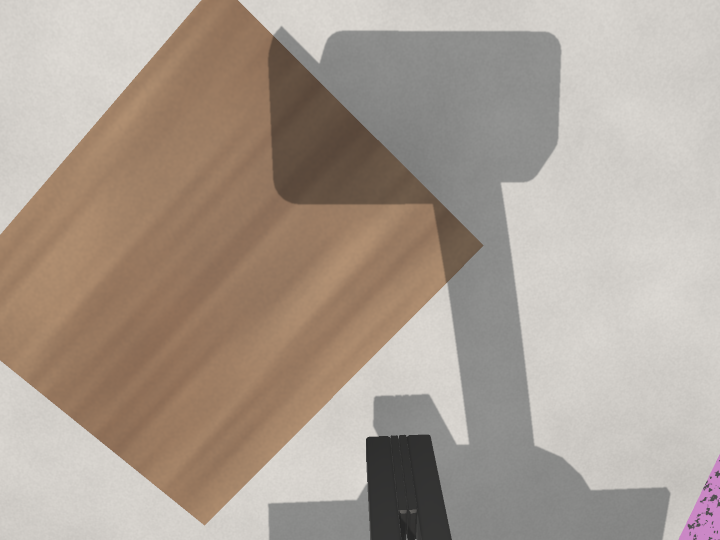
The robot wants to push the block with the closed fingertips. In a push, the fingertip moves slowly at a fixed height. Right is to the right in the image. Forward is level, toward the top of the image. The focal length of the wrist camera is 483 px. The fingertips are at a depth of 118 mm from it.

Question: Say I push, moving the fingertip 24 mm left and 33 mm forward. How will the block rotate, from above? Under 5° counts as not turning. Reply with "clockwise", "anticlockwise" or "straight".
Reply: straight

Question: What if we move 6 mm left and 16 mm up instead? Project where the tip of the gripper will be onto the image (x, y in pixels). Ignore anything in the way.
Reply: [377, 487]

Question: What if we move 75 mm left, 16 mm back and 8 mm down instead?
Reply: [112, 491]

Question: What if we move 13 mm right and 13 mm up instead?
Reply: [462, 479]
